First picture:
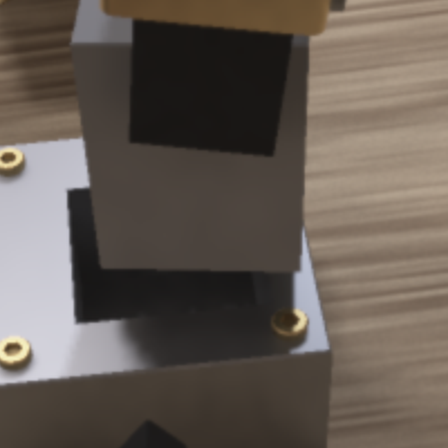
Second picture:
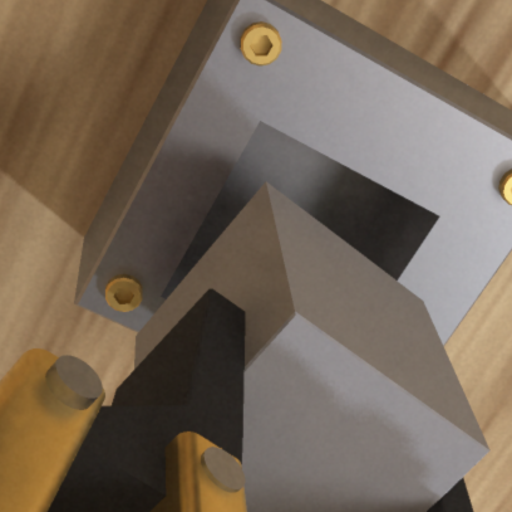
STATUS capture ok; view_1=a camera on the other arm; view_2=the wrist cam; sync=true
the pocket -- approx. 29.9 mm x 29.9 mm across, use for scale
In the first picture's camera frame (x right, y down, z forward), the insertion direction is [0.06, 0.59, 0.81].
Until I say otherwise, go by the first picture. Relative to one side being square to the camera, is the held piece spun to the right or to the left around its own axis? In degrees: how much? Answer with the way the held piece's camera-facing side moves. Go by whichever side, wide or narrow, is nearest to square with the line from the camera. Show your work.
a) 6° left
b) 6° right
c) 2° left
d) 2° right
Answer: Across its leading end, its midline runs from (112, 201) to (303, 203)
Square to the camera, that would run from (111, 207) to (303, 197)
So it's rolled about 6° to the left
Answer: a
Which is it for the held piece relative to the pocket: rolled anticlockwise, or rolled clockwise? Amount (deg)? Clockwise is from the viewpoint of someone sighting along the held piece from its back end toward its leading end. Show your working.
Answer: Across its leading end, its midline runs from (112, 201) to (303, 203)
Matched to the pocket, that would run from (111, 212) to (302, 192)
So it's rolled about 10° clockwise
Answer: 10° clockwise
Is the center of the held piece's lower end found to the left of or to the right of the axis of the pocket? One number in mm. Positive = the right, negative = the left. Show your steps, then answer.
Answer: Leading end at (207, 202), pocket at (165, 244)
Gap along the axis ≈ 7.9 mm
Pushed straight in, it lands at (208, 240)
Its miss has a component of 43.1 px to the right
Scale that way ≈ 6.41 px/mm
Offset = 43.1 / 6.41 = 6.7 mm
Answer: 6.7
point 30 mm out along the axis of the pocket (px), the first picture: (153, 85)
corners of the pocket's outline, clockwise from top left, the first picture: (66, 189), (249, 170), (274, 303), (74, 324)
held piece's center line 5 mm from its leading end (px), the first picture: (206, 177)
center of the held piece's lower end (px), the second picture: (279, 317)
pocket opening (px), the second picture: (299, 256)
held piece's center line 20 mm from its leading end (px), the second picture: (293, 389)
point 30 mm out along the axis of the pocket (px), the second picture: (324, 356)
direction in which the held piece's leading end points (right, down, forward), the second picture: [-0.08, -0.49, 0.87]
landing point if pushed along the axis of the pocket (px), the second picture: (274, 293)
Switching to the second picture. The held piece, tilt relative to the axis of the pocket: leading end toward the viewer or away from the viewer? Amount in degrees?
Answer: 0°
